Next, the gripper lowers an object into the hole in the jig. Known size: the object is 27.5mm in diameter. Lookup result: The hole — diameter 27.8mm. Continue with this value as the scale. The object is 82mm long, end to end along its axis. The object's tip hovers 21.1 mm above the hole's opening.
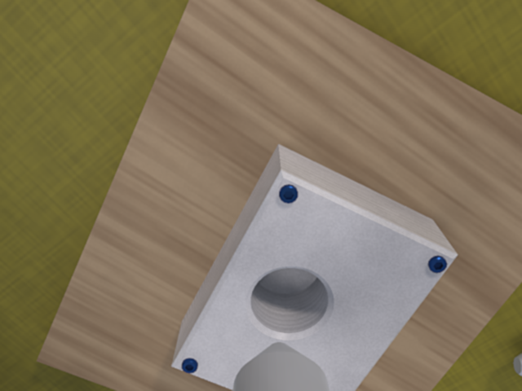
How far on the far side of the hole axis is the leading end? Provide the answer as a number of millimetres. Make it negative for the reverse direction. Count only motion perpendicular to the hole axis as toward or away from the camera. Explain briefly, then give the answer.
Leading end at (278, 351), hole at (289, 304)
Gap along the axis ≈ 21.1 mm
Pushed straight in, it lands at (276, 311)
Its miss has a component of 5.9 px away from the camera
Scale that way ≈ 2.34 px/mm
Offset = 5.9 / 2.34 = 2.5 mm
Answer: 2.5
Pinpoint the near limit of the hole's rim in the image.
(287, 270)
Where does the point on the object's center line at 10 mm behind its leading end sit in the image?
(279, 373)
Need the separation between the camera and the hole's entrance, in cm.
18.4 cm
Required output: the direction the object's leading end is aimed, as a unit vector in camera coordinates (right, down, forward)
[0.00, -0.39, 0.92]
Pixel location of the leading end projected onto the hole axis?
(293, 343)
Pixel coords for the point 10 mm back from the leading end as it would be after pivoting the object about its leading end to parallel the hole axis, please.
(279, 373)
